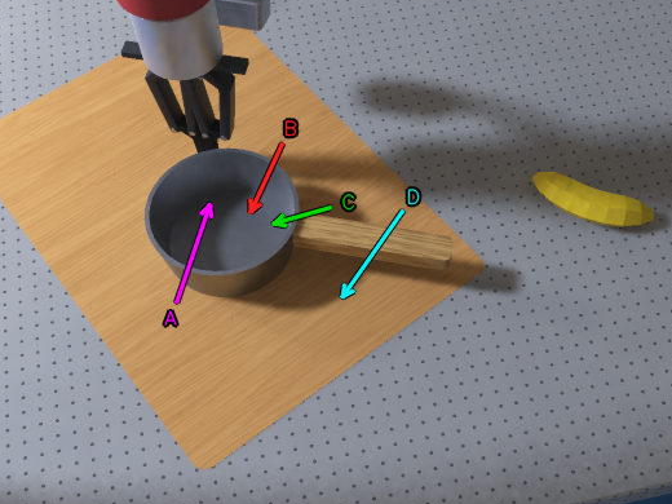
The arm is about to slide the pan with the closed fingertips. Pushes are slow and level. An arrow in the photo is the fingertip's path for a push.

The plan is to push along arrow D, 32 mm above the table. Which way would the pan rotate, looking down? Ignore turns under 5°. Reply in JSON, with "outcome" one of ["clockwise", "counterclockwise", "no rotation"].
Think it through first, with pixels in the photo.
The push goes from (402, 211) to (342, 296).
In the photo, it goes mostly down.
The center of mass is at (240, 231). Projected to the push's height, it's at (237, 220).
The push's line passes right of the center of mass.
Pushing down, right of the center of mass, turns it clockwise.
Answer: {"outcome": "clockwise"}
